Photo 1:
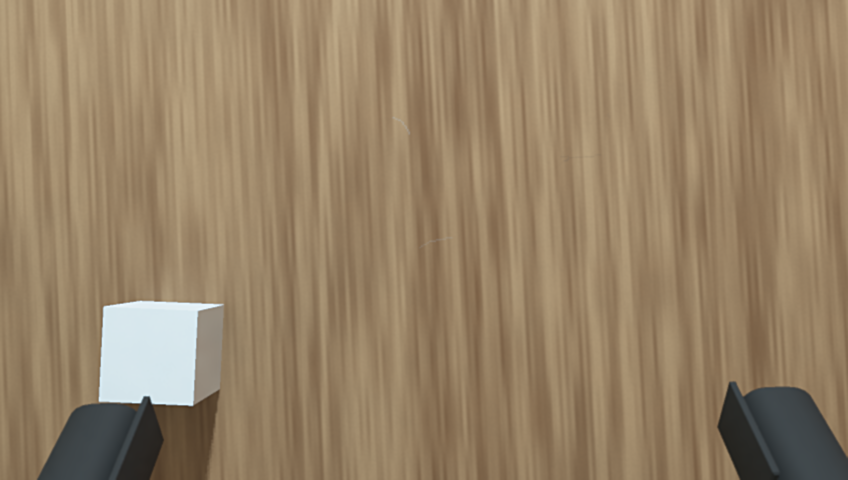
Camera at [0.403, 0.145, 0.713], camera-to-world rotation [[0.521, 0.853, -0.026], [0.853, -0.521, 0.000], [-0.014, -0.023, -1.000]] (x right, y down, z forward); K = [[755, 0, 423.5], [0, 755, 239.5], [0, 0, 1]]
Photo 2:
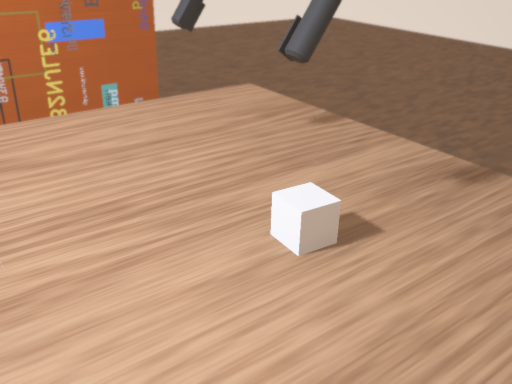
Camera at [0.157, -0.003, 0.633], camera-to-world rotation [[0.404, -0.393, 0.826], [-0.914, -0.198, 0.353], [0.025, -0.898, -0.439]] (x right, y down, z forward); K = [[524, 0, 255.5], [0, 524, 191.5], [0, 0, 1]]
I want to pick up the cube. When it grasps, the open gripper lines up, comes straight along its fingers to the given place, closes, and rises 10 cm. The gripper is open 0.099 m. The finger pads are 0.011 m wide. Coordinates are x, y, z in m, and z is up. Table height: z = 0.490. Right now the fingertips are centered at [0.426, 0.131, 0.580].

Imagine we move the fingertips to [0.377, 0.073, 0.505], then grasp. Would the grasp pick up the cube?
Yes.
